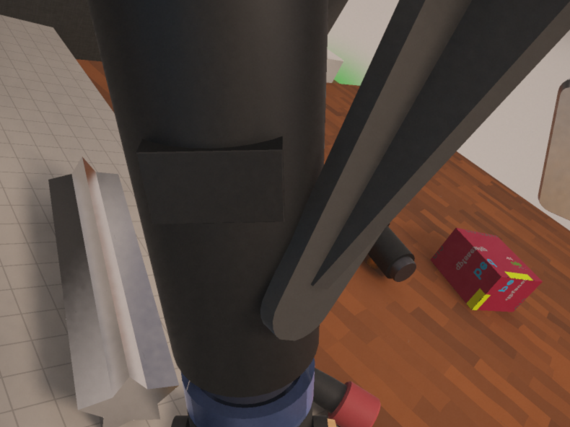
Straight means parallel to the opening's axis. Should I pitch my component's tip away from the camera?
No.
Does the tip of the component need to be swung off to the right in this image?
No.
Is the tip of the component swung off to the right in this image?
Yes.
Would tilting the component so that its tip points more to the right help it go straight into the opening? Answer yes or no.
no
